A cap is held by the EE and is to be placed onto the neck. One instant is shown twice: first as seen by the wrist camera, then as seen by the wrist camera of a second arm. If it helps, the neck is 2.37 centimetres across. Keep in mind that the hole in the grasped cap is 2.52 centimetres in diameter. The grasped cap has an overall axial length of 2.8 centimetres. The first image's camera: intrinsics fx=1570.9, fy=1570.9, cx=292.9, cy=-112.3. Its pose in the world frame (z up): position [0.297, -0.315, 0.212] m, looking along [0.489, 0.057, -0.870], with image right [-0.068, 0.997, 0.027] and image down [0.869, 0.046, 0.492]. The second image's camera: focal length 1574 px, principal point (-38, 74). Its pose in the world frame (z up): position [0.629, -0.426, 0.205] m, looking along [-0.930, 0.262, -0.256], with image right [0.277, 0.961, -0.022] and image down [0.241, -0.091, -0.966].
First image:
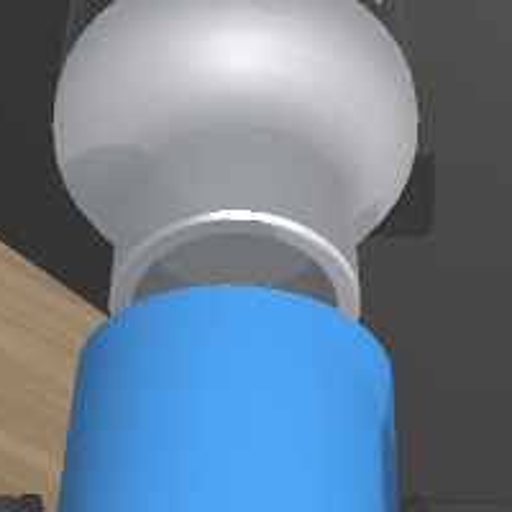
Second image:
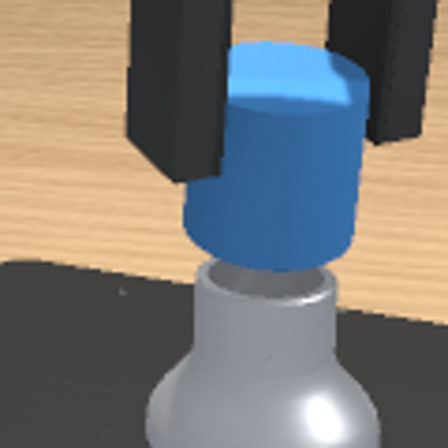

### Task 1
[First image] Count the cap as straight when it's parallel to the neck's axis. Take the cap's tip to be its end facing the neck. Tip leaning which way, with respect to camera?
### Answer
Toward the camera.
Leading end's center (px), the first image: (234, 379)
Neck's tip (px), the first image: (235, 311)
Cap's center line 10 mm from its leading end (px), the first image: (229, 482)
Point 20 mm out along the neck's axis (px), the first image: (233, 486)
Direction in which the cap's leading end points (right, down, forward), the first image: [0.01, -0.63, 0.78]
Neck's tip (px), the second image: (265, 275)
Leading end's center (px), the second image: (267, 228)
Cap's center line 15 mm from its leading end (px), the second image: (274, 148)
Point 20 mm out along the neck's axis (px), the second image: (269, 162)
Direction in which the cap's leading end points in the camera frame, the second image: [0.01, 0.91, 0.41]
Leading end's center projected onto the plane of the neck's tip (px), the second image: (265, 275)
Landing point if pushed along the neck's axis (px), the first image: (235, 311)
